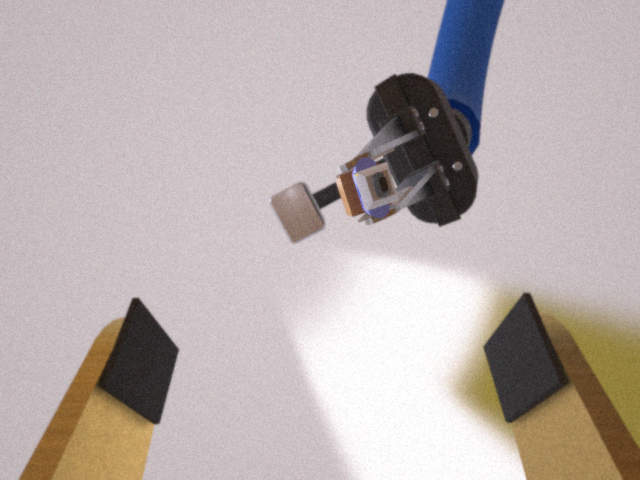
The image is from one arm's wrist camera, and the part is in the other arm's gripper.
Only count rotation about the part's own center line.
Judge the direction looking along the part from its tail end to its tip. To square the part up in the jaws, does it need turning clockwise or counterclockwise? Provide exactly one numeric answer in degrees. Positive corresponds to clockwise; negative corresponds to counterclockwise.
8
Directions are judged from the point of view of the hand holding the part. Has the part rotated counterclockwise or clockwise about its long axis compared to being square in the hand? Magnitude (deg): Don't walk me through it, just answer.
Counterclockwise, 8°
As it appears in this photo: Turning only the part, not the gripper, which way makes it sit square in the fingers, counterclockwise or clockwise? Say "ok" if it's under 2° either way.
Counterclockwise
